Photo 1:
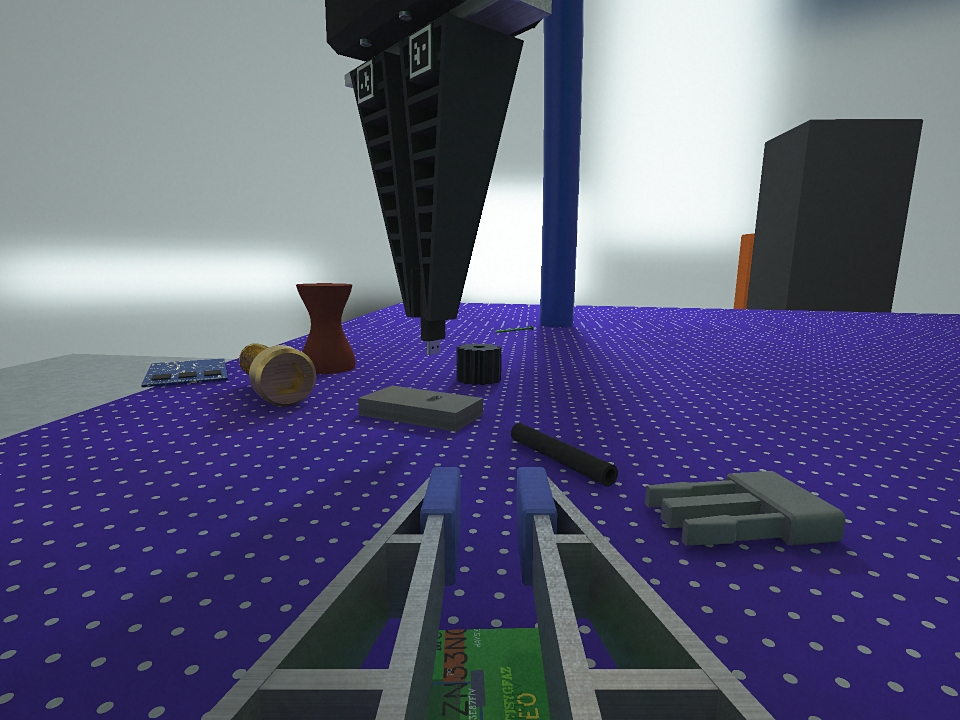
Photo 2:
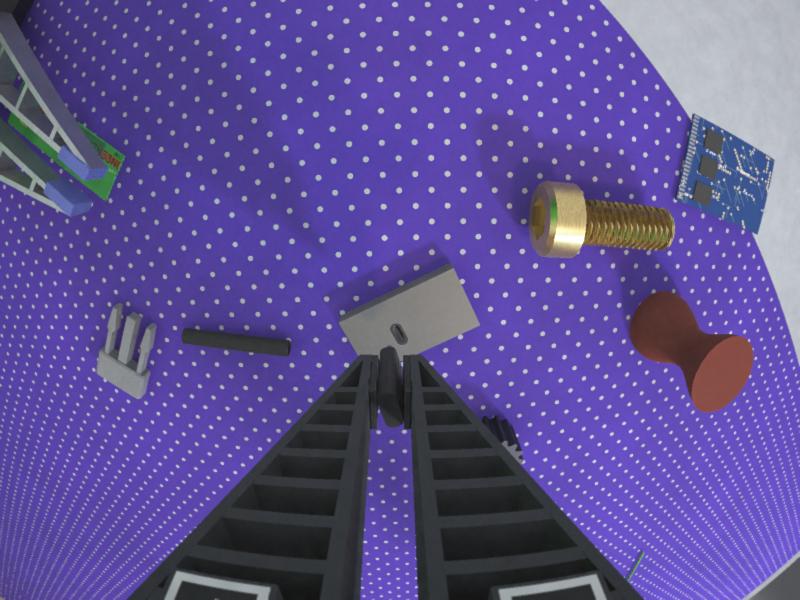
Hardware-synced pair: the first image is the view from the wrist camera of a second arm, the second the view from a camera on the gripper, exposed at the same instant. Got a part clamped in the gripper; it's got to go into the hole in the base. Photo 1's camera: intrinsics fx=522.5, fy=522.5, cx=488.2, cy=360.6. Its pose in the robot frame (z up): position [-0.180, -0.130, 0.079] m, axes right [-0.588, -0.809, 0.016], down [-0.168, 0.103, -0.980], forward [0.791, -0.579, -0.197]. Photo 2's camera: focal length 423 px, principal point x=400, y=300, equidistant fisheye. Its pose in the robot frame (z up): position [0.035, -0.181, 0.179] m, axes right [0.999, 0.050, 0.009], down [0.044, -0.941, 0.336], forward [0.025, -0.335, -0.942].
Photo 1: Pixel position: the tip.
x=433, y=353

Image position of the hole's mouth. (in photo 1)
x=434, y=398

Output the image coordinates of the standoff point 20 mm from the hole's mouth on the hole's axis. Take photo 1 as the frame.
x=434, y=359

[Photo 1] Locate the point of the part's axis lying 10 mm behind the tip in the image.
x=433, y=333

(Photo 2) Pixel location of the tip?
x=391, y=353

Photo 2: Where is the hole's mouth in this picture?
x=399, y=334

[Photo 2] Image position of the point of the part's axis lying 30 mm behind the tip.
x=390, y=395

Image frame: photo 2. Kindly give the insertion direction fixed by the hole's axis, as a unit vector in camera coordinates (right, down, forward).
[-0.01, -0.34, 0.94]

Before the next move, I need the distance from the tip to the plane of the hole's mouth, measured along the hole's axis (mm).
24 mm

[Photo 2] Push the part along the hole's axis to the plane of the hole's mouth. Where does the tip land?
x=392, y=329

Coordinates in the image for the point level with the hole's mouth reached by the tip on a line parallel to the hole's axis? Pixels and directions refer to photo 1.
x=433, y=400

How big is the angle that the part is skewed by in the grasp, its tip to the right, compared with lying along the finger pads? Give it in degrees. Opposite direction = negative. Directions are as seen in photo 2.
0

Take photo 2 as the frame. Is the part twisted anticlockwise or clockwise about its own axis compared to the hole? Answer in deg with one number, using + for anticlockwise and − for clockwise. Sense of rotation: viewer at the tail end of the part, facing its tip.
-11

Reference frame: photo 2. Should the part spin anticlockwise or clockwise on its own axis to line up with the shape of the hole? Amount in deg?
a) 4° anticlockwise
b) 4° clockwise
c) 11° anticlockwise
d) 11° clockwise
c

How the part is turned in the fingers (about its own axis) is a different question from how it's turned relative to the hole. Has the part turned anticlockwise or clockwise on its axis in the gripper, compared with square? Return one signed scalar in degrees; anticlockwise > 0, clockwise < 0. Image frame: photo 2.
15

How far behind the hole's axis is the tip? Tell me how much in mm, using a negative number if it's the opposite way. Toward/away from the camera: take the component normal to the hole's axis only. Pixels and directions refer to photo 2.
-2
